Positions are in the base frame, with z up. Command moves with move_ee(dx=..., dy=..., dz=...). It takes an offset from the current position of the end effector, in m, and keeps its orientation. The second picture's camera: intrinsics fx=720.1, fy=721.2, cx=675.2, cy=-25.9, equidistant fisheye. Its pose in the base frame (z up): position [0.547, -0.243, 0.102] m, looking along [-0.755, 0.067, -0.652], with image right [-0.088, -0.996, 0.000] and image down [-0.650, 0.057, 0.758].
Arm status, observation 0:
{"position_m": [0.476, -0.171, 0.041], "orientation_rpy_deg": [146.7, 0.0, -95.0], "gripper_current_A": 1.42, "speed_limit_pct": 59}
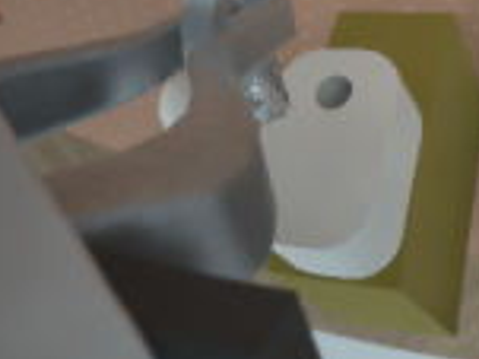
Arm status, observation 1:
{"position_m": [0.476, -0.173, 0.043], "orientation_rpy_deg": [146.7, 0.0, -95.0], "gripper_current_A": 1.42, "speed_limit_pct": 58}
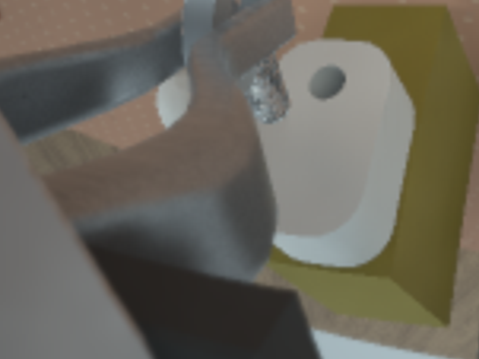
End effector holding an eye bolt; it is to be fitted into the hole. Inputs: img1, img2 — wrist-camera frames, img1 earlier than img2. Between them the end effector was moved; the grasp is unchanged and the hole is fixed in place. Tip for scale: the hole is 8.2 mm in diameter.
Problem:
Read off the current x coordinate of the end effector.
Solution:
0.476 m

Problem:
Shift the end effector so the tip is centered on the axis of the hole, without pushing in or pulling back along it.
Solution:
move_ee(dx=0.000, dy=-0.004, dz=-0.012)
